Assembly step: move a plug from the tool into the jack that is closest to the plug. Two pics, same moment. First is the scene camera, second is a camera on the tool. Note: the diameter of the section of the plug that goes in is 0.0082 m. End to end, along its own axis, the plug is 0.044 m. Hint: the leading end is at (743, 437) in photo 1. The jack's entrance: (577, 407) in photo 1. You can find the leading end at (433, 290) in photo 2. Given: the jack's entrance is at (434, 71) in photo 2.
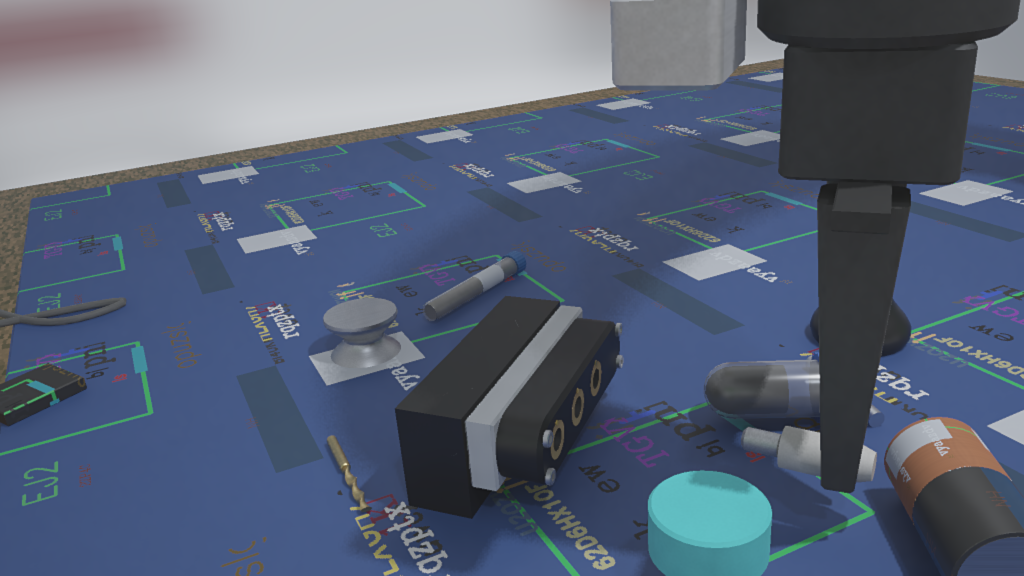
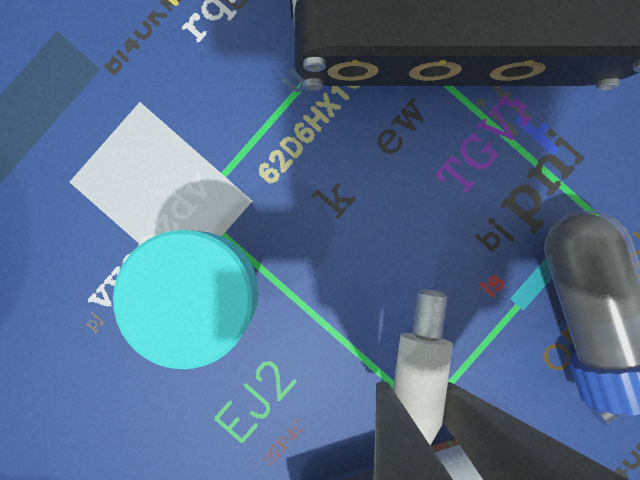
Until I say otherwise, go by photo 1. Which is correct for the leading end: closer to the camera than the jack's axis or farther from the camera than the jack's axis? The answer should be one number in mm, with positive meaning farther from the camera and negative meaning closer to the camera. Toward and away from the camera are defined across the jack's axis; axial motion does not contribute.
1.6
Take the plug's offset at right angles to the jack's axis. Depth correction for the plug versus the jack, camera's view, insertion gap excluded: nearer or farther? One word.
nearer
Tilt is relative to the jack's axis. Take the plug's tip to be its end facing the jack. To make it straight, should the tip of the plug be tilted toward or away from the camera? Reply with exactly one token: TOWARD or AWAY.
TOWARD
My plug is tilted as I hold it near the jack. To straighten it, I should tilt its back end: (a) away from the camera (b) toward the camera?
a
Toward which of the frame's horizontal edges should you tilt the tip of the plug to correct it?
Toward the bottom edge
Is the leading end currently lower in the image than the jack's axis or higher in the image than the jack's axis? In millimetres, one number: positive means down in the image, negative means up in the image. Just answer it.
2.1
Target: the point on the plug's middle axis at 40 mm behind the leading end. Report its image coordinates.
(862, 464)
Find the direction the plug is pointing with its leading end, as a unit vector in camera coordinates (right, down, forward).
[-0.86, -0.13, 0.49]
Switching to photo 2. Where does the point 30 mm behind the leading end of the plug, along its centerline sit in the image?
(418, 394)
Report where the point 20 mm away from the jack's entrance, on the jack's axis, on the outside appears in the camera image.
(434, 142)
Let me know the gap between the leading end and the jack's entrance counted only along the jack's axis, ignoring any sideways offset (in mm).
62.0 mm
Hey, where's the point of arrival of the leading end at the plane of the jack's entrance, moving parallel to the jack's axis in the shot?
(433, 74)
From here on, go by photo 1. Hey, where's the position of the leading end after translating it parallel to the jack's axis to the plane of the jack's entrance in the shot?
(578, 412)
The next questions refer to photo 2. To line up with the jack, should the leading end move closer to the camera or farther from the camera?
closer
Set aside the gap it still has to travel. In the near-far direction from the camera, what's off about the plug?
It's too far from the camera.
